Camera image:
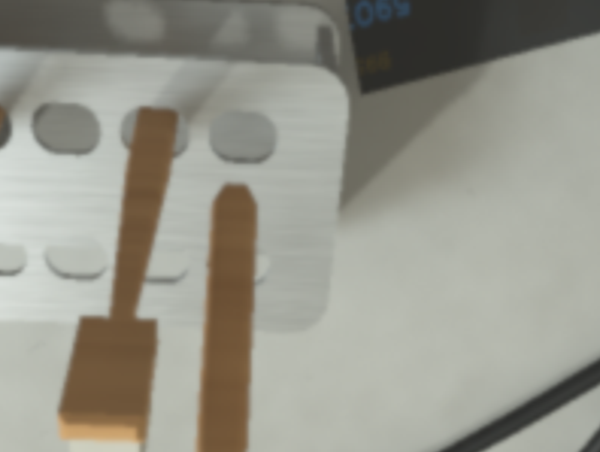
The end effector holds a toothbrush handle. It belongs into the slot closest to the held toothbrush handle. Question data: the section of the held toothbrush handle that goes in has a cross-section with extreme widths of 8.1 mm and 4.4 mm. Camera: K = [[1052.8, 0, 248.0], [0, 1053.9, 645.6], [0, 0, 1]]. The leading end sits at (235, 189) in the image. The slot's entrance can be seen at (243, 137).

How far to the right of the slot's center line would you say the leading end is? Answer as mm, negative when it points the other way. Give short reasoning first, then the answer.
Leading end at (235, 189), slot at (243, 137)
Gap along the axis ≈ 22.7 mm
Pushed straight in, it lands at (237, 137)
Its miss has a component of 5.3 px to the left
Scale that way ≈ 5.27 px/mm
Offset = 5.3 / 5.27 = 1.0 mm
Final answer: -1.0

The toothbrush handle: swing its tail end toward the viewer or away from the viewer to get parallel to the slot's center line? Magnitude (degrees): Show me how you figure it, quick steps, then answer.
If it were straight, the toothbrush handle would be seen about 23° from end-on
It's seen about 43° from end-on
Its tail end leans 43 - 23 = 20° away from the viewer, so its leading end points toward the viewer
Final answer: toward, 20°

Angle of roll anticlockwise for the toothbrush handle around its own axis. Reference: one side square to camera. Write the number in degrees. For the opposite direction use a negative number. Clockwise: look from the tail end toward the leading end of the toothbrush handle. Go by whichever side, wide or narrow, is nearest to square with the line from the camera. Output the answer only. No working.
1
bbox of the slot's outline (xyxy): [208, 111, 277, 163]
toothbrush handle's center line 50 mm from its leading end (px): (223, 426)
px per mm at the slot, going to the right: 5.3
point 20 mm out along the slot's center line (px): (241, 182)
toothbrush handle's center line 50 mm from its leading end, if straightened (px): (229, 340)
